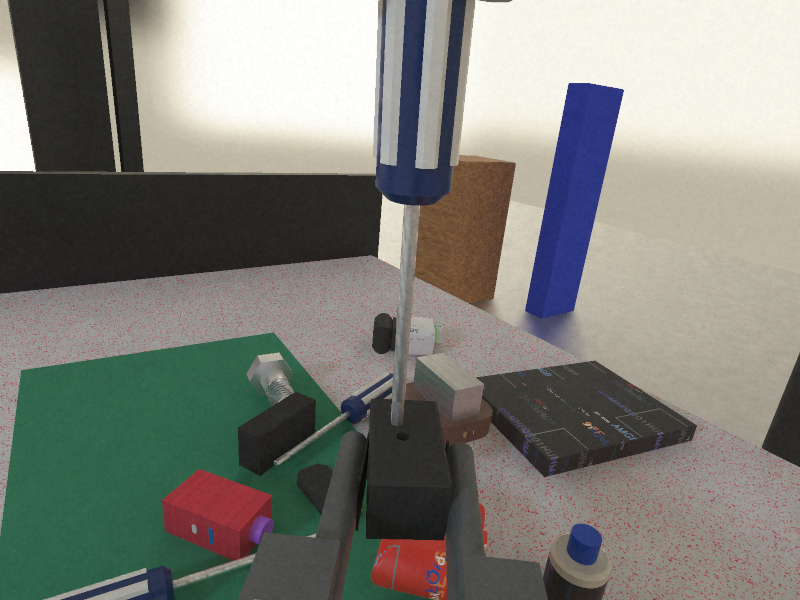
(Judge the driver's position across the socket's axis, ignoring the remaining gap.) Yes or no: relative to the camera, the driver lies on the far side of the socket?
Yes
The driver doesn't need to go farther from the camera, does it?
No, it doesn't.
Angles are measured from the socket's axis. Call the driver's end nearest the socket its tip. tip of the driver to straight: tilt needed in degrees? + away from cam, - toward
-2°
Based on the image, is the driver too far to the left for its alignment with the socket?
Yes
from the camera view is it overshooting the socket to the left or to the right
to the left
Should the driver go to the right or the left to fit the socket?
It should go to the right.
